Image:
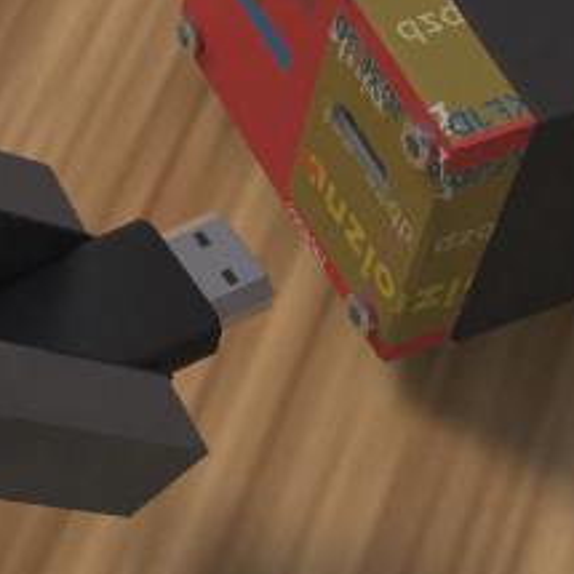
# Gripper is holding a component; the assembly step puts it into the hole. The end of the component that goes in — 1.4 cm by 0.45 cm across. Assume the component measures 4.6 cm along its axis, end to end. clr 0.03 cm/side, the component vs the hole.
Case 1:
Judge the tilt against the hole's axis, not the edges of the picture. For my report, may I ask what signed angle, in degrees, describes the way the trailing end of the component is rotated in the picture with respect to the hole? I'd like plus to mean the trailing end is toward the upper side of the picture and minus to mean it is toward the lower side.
-5°
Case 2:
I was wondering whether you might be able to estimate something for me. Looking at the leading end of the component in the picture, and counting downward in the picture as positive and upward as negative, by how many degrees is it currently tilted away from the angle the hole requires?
-5°
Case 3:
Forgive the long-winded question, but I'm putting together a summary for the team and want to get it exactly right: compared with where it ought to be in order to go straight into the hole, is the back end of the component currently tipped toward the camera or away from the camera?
Toward
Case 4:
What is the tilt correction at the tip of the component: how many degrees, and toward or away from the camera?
3° toward the camera
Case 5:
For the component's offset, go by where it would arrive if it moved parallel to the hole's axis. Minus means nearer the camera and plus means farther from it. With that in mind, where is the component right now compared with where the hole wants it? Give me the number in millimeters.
-13.8 mm
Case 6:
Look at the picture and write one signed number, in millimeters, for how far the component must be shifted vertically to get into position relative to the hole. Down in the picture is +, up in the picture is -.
-7.9 mm
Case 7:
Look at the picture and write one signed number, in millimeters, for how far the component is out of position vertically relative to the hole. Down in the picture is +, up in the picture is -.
+7.9 mm
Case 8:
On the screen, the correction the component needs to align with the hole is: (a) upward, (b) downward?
(a) upward
